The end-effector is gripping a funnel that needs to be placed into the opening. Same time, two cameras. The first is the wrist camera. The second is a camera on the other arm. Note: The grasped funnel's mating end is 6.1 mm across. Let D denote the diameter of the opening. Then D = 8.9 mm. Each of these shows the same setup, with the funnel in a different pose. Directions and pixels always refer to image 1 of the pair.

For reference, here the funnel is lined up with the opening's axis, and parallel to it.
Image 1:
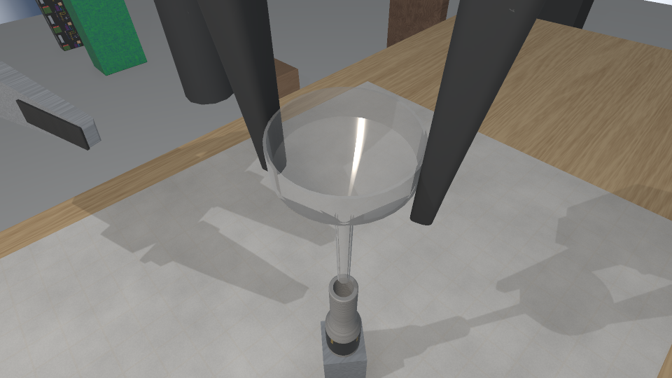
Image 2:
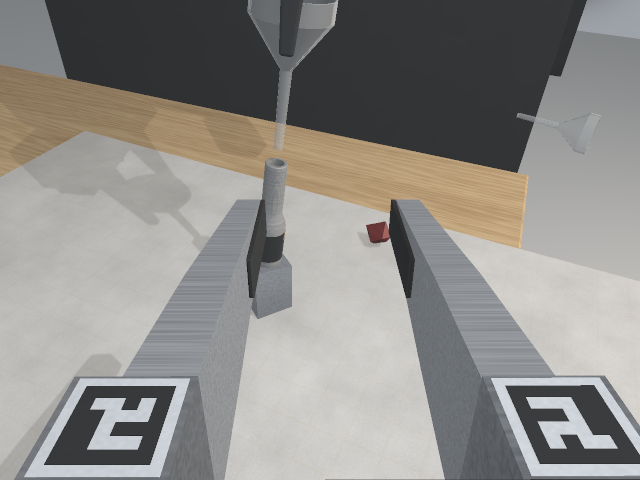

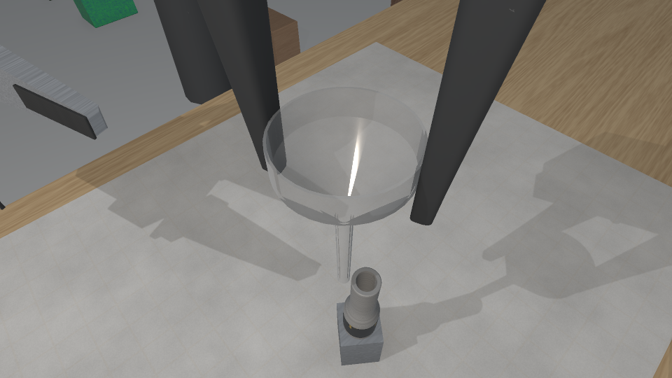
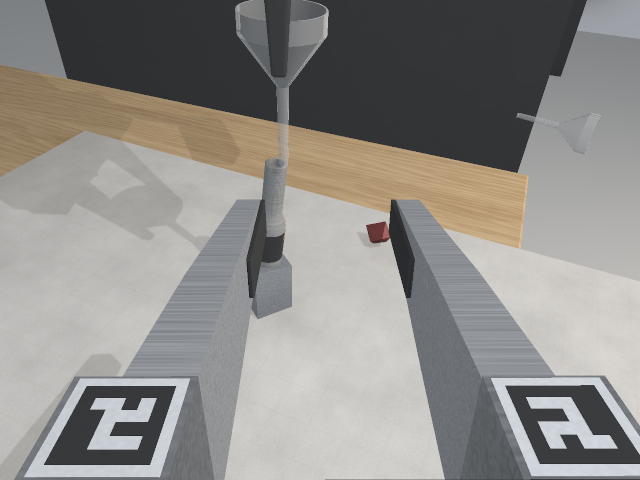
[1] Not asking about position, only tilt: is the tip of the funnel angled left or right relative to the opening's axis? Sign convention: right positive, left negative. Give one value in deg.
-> 1

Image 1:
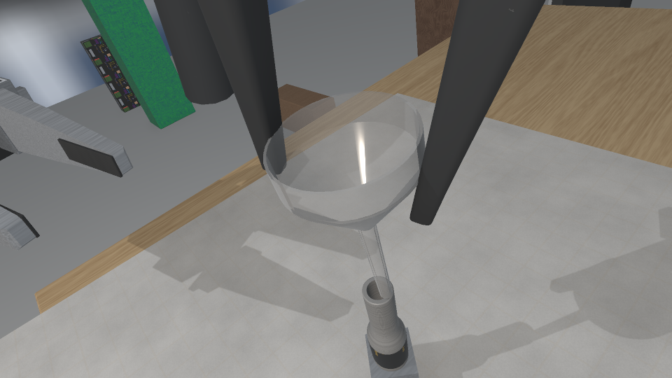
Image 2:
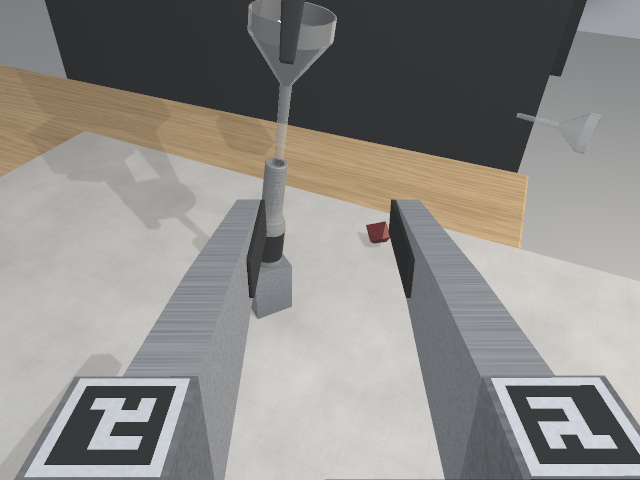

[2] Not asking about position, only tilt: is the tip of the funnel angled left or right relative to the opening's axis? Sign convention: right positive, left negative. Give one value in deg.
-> 3
